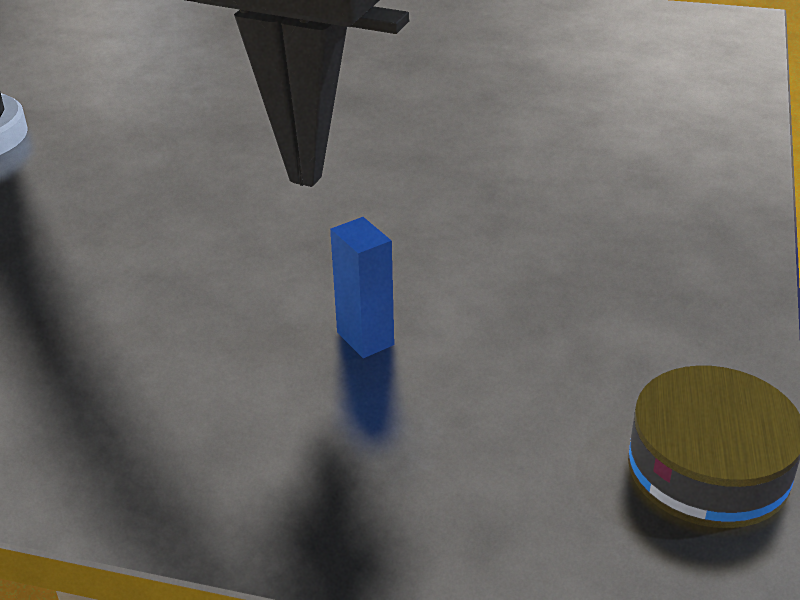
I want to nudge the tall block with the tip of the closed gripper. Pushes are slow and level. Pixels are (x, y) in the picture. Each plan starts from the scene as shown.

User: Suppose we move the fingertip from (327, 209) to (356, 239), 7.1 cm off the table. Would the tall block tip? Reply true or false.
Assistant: true

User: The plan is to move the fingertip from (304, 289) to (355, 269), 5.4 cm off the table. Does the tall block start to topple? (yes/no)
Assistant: yes

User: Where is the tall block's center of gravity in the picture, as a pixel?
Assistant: (363, 288)
